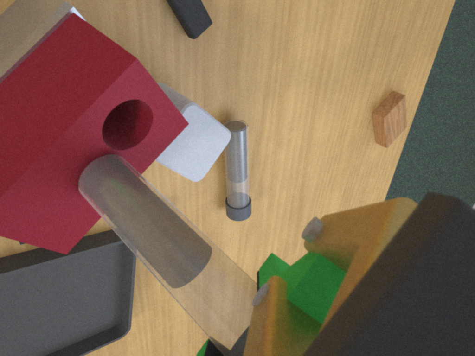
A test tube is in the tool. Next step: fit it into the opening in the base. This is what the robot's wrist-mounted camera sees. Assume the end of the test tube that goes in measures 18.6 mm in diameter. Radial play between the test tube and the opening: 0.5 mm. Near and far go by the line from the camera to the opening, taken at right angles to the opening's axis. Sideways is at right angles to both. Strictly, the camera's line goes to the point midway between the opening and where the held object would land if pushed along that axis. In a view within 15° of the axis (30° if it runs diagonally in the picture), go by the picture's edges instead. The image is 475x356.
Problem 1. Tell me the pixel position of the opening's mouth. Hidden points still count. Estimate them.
[128, 125]
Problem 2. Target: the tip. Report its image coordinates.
[102, 175]
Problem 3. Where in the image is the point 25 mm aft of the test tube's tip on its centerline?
[144, 218]
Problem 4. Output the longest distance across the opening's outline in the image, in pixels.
58 px
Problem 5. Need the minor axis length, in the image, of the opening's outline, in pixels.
43 px
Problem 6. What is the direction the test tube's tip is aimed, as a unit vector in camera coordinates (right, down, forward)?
[-0.70, -0.54, 0.47]
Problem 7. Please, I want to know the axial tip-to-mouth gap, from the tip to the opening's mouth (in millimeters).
1.9 mm
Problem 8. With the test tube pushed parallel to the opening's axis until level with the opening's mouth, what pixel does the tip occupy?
[100, 172]
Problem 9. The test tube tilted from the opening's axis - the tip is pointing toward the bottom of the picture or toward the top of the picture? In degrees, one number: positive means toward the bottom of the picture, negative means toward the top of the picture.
1.0
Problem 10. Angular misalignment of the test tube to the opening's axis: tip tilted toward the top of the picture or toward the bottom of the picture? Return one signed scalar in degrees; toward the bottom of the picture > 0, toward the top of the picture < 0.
1.0
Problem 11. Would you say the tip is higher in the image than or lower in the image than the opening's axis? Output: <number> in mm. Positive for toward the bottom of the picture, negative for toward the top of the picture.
18.3
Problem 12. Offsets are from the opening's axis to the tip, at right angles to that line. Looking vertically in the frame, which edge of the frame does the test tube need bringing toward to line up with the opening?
The top edge
